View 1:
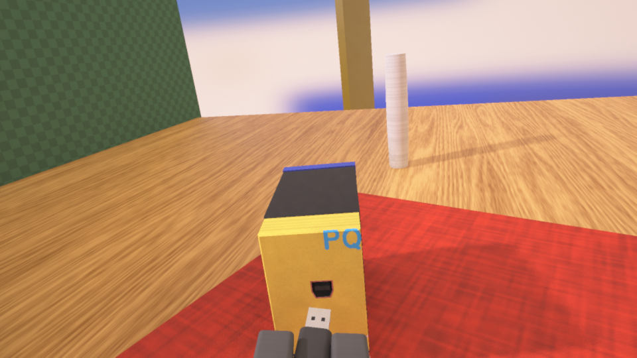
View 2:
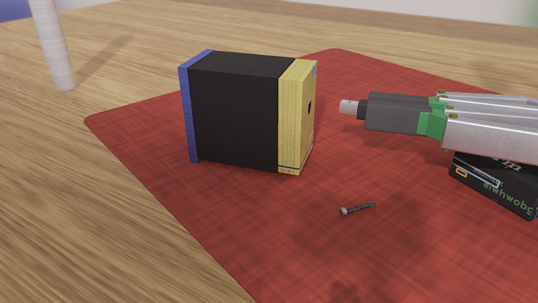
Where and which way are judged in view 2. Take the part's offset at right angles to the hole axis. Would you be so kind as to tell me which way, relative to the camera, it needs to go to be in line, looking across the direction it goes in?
Away from the camera
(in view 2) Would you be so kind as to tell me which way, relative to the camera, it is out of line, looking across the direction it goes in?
Toward the camera
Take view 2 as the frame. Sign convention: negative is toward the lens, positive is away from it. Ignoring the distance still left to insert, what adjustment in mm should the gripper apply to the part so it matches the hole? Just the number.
1.3
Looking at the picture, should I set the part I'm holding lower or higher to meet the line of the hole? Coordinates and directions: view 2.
lower
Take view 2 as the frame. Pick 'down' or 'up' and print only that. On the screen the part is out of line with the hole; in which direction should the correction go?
down
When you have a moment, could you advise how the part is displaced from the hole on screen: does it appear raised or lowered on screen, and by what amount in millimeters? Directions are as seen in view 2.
Raised, 3.7 mm
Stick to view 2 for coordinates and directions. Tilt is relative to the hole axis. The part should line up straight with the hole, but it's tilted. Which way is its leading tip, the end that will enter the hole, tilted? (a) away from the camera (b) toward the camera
a
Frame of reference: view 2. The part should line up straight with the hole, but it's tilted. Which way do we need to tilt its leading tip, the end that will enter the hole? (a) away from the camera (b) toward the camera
b
